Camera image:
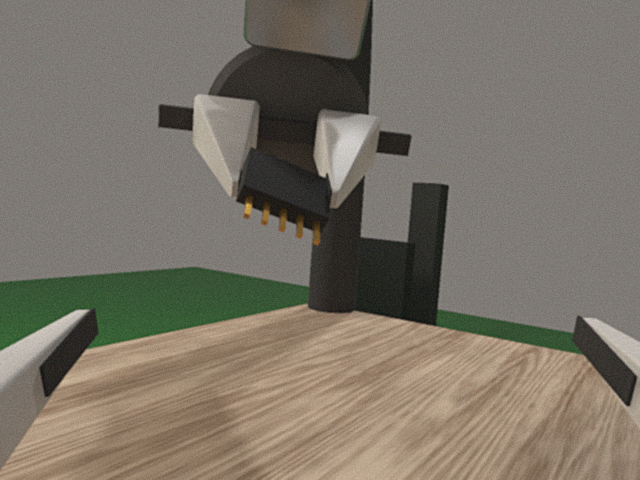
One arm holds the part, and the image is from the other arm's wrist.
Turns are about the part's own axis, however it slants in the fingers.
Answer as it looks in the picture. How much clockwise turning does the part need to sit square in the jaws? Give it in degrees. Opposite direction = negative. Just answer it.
-17.7
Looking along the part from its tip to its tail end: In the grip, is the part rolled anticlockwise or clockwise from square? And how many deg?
Clockwise, 17.7°
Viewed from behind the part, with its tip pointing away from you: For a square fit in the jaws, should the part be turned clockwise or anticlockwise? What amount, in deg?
Clockwise, 17.7°
